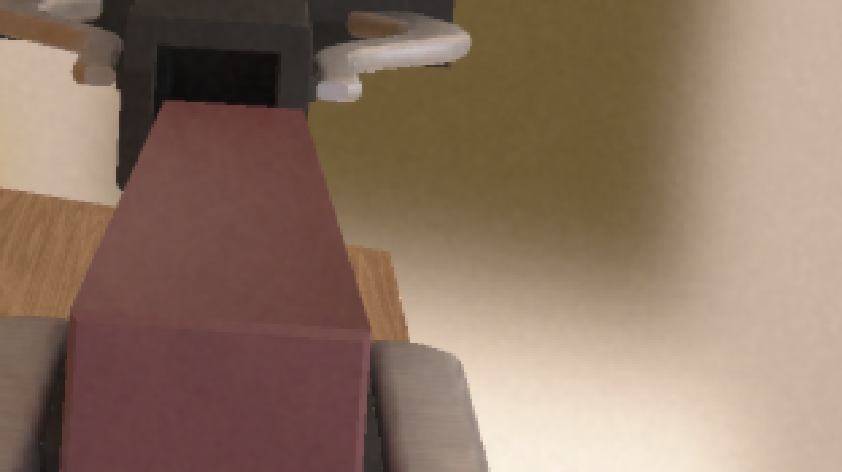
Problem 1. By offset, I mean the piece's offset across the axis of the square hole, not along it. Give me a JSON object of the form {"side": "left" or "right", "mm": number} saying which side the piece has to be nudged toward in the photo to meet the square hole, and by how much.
{"side": "left", "mm": 3.2}
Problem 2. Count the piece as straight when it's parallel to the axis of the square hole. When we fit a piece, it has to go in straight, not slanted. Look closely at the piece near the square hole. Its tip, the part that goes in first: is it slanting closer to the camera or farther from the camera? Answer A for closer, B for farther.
B
